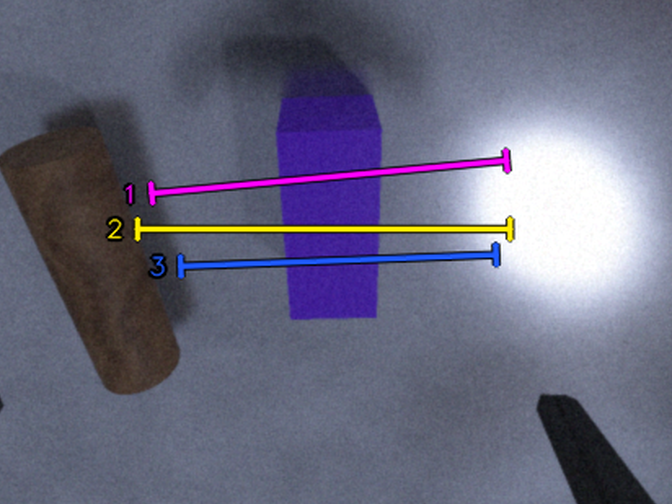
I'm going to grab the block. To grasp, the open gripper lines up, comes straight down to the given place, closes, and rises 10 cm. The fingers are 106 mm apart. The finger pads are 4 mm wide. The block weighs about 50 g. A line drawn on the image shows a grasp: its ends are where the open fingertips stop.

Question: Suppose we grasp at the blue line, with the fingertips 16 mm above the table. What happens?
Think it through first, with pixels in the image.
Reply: Open fingertips: (180, 266) and (496, 254)
Way in: clear.
The fingers overlap it by 14 mm from their tips.
Width at the pads: 28 mm
Once gripped, the pads press on it head-on.
Weight: about 50 g
Center of mass: (330, 209), 19 mm horizontally from the middle of where it's gripped
The pads can hold that.
Answer: It's held firmly, and lifts cleanly.
